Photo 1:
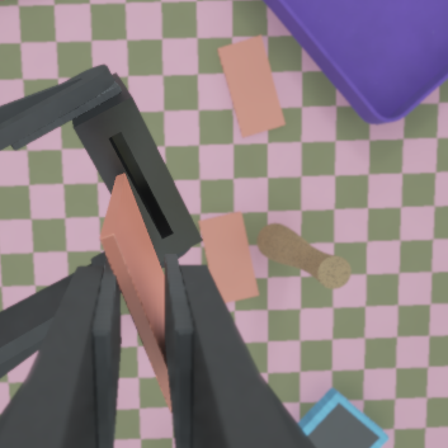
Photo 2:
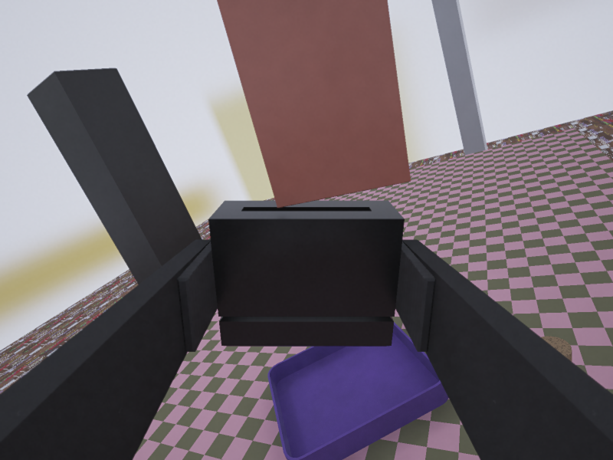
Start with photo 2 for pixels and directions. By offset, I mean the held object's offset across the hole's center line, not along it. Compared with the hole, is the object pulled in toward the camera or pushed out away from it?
Pulled in

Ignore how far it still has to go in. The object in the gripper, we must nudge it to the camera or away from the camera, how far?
Away from the camera, 5 mm.

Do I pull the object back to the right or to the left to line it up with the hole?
left

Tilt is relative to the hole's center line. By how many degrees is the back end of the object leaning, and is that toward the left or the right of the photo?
14°, toward the left.

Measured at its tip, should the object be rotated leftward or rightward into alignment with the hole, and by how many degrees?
Leftward, 14°

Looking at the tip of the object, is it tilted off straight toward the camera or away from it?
Away

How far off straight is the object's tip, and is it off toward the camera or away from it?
3°, away from the camera

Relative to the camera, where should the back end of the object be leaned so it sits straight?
Away from the camera
